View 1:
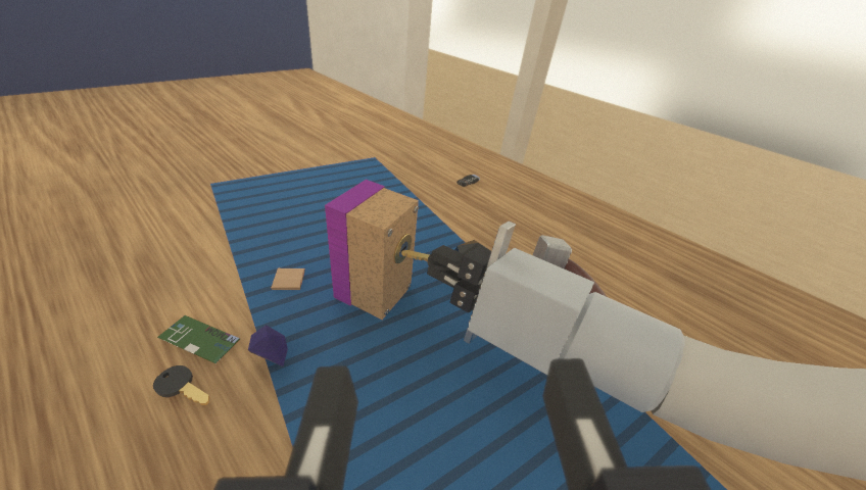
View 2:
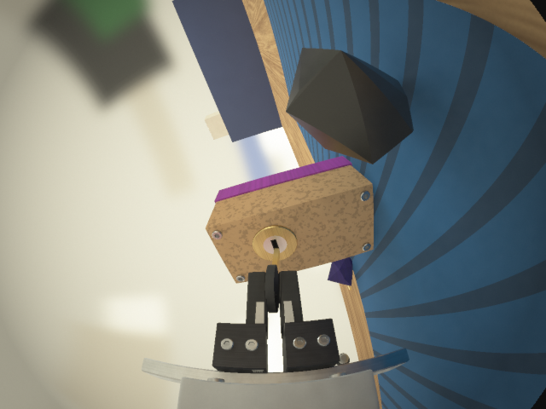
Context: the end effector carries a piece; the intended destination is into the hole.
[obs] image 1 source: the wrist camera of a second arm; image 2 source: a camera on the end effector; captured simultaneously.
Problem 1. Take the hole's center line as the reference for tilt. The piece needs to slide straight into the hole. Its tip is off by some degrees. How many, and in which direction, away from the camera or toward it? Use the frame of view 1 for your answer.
5 degrees, toward the camera.
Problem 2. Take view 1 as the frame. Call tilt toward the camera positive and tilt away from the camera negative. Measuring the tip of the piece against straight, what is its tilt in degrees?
+5°
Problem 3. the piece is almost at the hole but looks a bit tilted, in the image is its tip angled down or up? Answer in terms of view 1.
its tip is angled down.
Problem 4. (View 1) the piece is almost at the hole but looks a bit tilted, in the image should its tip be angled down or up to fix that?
its tip should be angled up.
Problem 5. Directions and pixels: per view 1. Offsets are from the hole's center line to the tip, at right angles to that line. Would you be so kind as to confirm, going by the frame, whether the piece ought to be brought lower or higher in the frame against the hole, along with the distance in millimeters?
Higher, 3.0 mm
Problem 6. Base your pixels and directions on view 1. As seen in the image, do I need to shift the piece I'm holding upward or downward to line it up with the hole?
upward
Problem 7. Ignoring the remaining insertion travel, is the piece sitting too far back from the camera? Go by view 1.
No.
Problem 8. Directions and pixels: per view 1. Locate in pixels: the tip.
[402, 252]
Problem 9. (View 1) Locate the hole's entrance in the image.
[403, 249]
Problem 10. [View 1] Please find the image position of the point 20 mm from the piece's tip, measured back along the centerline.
[426, 257]
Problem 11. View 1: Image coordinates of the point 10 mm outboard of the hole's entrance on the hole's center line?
[414, 253]
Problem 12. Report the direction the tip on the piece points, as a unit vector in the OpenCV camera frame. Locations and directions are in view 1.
[-0.96, -0.20, 0.21]
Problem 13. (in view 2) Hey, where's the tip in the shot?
[277, 251]
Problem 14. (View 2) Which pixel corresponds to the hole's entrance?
[275, 245]
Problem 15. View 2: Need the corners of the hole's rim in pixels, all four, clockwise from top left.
[270, 240], [275, 239], [279, 249], [274, 250]
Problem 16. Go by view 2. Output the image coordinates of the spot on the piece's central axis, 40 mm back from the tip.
[271, 300]
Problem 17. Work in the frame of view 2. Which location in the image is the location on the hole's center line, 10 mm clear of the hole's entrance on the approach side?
[275, 256]
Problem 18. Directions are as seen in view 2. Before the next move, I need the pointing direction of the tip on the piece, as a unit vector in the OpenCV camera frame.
[0.12, -0.33, 0.94]
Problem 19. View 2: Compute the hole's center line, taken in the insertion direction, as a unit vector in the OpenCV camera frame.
[0.00, -0.47, 0.88]
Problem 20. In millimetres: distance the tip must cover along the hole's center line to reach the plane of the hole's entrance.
1.1 mm
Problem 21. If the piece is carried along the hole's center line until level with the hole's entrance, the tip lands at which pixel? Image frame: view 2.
[277, 250]
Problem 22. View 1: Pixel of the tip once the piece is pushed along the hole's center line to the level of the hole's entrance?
[401, 252]
